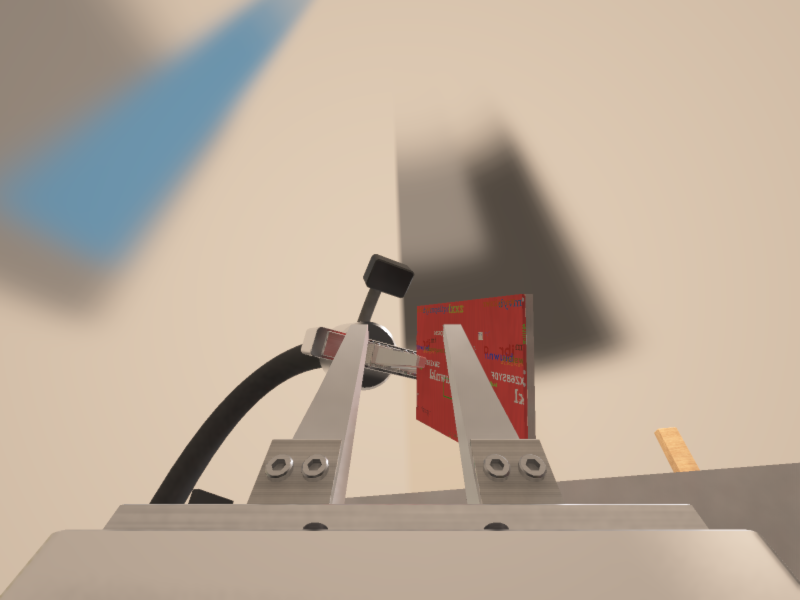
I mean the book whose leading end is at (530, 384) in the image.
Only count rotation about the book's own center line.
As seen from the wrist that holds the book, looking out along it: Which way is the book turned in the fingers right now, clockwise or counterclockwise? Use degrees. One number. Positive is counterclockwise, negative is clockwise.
-14
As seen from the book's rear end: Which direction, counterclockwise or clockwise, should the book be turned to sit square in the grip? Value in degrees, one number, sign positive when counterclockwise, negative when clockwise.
14
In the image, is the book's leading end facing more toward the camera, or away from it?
Toward
